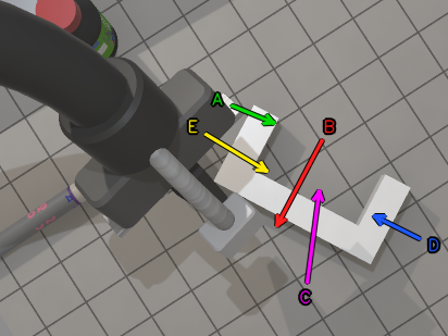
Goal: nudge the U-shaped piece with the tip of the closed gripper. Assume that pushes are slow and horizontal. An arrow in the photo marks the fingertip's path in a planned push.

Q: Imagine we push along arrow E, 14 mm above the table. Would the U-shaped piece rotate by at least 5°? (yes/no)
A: no
